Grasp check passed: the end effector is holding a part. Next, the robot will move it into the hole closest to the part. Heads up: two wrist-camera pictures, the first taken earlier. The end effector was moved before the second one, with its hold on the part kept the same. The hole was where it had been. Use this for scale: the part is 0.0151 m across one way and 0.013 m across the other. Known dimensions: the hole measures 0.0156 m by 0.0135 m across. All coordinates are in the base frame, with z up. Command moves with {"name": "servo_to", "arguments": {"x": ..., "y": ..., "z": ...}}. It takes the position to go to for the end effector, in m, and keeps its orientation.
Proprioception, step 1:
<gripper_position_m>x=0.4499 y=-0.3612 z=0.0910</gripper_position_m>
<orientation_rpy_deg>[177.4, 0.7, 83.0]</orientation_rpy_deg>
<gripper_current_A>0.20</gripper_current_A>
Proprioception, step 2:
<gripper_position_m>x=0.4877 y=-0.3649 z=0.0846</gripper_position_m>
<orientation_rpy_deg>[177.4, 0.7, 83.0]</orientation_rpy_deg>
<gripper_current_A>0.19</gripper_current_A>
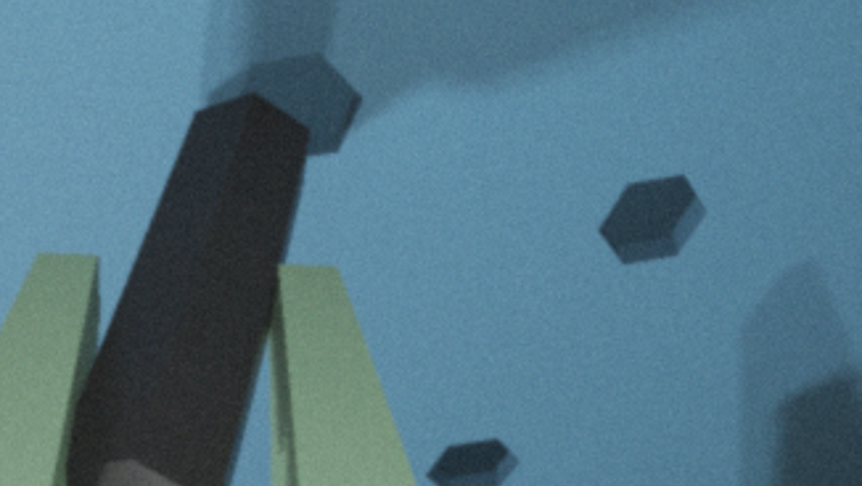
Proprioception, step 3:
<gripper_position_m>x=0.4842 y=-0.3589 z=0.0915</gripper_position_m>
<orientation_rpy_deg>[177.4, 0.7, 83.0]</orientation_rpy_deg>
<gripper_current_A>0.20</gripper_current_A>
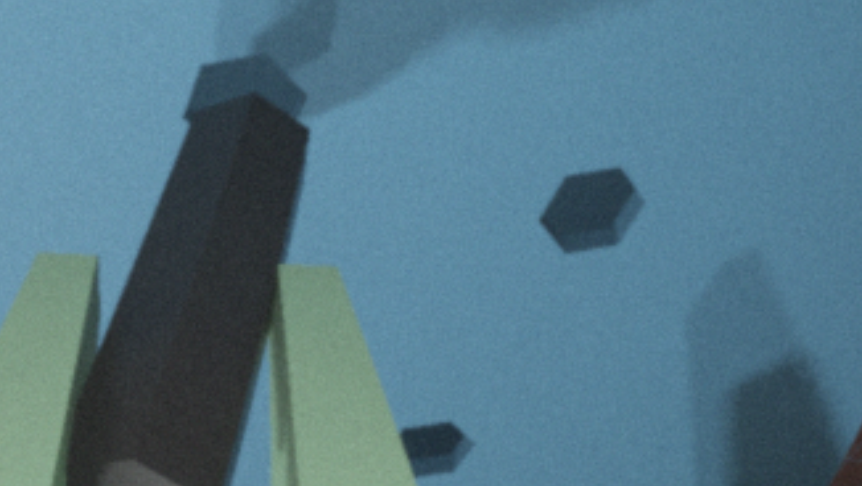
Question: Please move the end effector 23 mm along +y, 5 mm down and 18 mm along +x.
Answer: {"name": "servo_to", "arguments": {"x": 0.5022, "y": -0.3359, "z": 0.0865}}

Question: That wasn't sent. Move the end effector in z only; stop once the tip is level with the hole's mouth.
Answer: {"name": "servo_to", "arguments": {"x": 0.4842, "y": -0.3589, "z": 0.0814}}

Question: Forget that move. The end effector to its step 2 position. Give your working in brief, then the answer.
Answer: Now at x=0.4842 y=-0.3589 z=0.0915
Move by x=0.0035 y=-0.0060 z=-0.0069
x: 0.4842 + 0.0035 = 0.4877
y: -0.3589 - 0.0060 = -0.3649
z: 0.0915 - 0.0069 = 0.0846
Answer: {"name": "servo_to", "arguments": {"x": 0.4877, "y": -0.3649, "z": 0.0846}}
